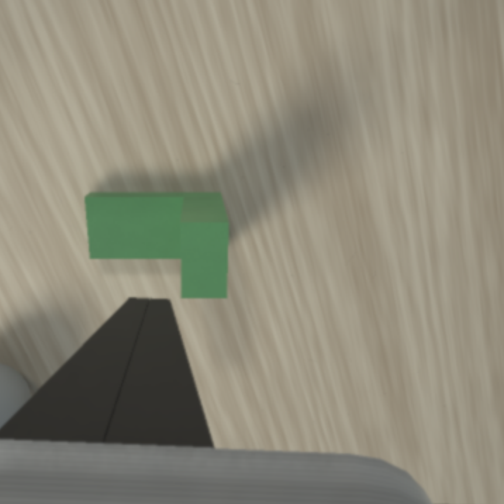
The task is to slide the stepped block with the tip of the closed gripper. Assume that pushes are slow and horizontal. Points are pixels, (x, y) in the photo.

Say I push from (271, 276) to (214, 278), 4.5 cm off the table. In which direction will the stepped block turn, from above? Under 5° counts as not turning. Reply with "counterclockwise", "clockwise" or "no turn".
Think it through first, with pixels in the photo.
In the photo, it goes mostly left.
The center of mass is at (179, 234). Projected to the push's height, it's at (177, 247).
The push's line passes below the center of mass.
Pushing left, below the center of mass, turns it clockwise.
Answer: clockwise
